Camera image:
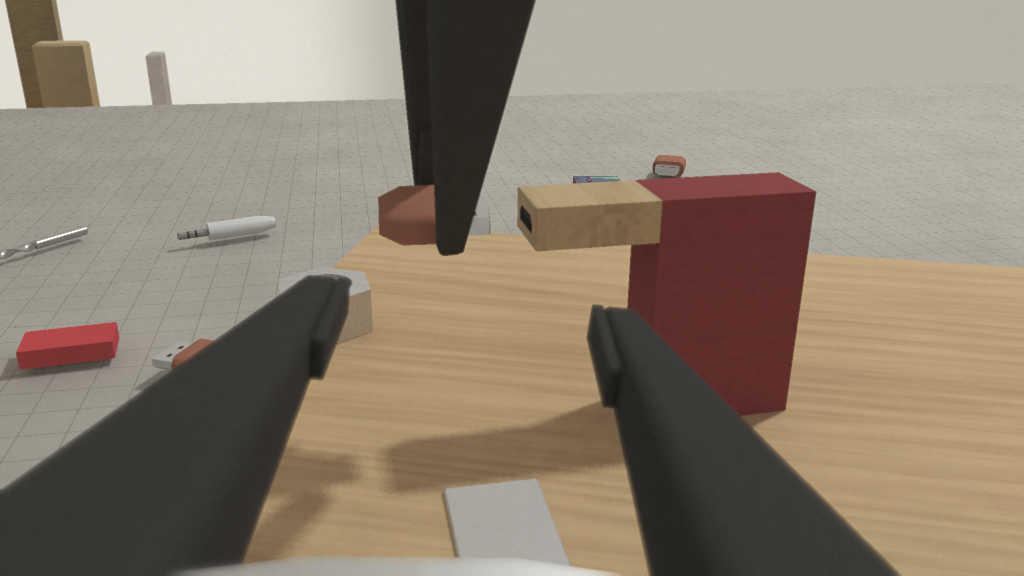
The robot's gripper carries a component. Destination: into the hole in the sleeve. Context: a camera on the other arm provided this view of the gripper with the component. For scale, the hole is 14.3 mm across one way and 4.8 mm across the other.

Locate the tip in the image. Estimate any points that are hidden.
[487, 212]
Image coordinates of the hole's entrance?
[525, 218]
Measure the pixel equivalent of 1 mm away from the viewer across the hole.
0.8
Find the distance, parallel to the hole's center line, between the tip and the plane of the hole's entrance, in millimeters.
10.5 mm
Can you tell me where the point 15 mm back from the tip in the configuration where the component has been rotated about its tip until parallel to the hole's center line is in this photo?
[433, 216]
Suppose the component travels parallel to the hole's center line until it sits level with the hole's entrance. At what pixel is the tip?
[524, 210]
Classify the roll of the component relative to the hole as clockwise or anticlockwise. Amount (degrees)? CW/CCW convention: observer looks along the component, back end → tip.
20 degrees clockwise
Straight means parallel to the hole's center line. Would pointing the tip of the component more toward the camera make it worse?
Yes
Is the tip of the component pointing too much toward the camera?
Yes
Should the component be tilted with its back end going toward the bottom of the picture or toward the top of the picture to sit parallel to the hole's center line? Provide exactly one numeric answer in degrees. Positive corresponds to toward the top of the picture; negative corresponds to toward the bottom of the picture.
-2
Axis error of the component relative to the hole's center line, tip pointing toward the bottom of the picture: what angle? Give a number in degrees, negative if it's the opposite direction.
2
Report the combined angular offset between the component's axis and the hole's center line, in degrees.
5
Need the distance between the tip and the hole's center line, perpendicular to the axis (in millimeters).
2.2
